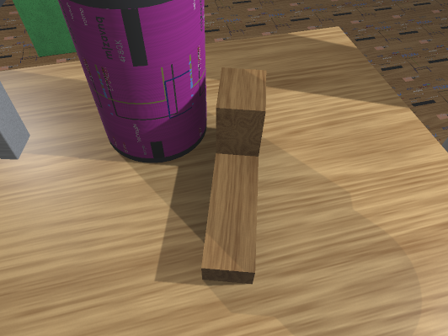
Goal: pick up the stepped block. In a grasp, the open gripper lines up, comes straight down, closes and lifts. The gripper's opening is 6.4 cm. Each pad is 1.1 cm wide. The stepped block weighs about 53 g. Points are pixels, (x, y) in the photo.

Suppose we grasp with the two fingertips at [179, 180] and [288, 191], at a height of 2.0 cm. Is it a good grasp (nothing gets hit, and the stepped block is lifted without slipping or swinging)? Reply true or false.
false
